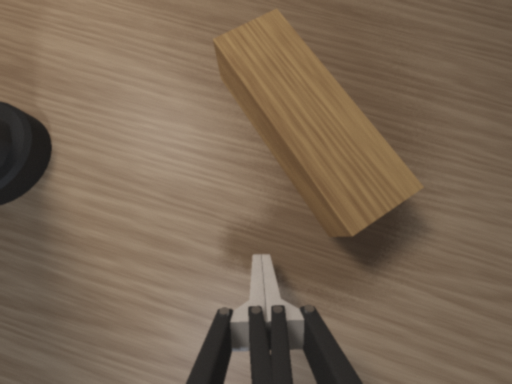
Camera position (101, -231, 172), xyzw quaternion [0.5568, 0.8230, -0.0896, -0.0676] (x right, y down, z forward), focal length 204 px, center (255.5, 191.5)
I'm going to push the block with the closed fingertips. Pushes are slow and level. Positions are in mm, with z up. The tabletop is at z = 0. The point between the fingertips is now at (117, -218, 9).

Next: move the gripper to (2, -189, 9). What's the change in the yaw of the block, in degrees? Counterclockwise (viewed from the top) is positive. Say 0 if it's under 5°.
30

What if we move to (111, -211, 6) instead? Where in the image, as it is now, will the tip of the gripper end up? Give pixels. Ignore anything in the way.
(272, 261)
